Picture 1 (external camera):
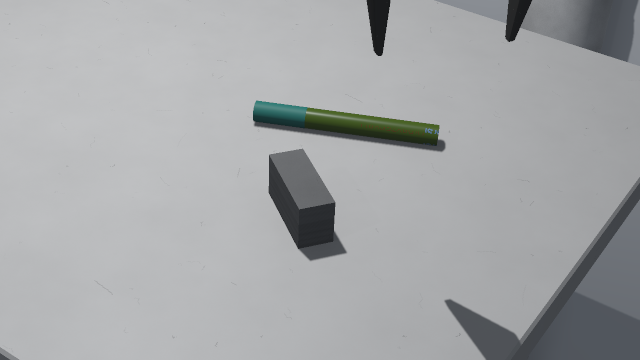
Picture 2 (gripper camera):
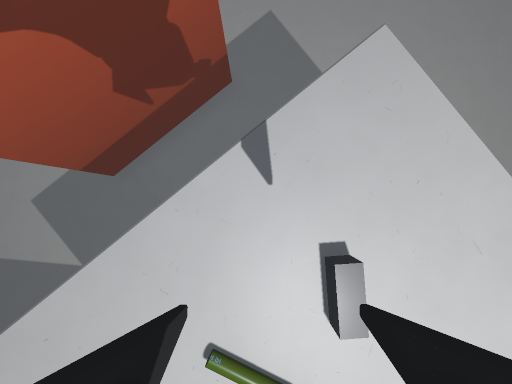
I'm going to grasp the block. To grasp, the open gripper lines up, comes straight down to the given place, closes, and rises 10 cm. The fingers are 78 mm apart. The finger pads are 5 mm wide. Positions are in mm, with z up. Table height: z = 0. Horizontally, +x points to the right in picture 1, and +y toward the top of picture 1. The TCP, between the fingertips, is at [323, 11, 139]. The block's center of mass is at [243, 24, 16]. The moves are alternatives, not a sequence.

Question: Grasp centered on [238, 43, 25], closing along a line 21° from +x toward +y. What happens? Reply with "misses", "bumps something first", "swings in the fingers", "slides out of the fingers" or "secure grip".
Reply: secure grip

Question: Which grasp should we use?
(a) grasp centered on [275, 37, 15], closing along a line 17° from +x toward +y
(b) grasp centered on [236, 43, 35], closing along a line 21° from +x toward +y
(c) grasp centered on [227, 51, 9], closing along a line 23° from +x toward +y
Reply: (c)

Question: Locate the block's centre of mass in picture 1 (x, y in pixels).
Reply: [300, 197]

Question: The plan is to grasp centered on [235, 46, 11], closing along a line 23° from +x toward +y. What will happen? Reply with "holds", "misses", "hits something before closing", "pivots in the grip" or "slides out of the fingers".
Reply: holds

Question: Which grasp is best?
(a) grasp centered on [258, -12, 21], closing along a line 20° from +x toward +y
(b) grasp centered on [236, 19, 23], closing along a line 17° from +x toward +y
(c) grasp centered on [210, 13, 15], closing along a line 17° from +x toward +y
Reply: (b)
